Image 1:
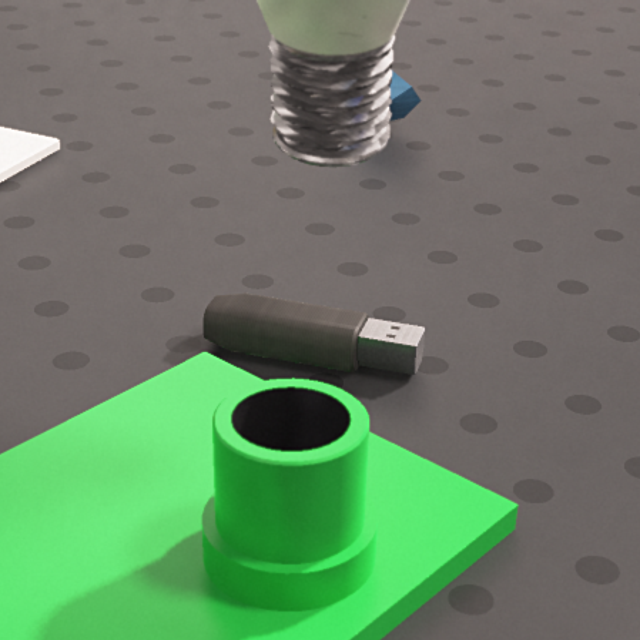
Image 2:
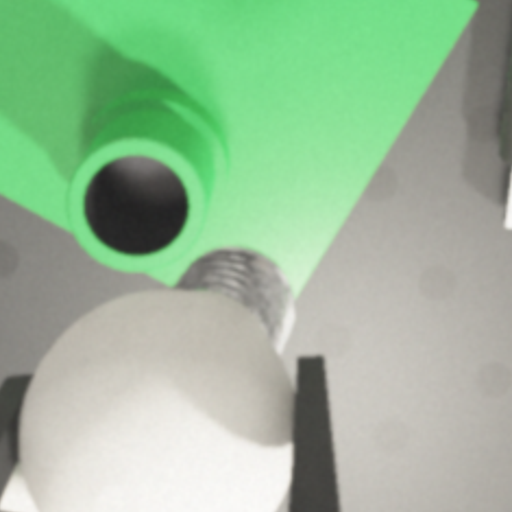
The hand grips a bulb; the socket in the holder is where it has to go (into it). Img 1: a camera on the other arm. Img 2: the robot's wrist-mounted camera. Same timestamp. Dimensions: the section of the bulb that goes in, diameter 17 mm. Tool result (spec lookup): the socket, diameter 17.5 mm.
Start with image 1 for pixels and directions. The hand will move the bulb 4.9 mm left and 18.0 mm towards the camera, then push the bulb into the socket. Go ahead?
No. Swing the bulb's back end 10 deg away from the camera, pivoting on its leading end. Then make that move, and slide it straight in.
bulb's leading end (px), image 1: [330, 138]
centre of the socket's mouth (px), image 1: [291, 418]
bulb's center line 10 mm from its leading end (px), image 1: [331, 73]
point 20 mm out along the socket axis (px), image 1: [292, 295]
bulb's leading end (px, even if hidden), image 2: [237, 299]
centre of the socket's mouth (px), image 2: [136, 205]
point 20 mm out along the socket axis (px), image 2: [117, 249]
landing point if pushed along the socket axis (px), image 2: [251, 214]
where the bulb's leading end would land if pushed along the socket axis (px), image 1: [325, 356]
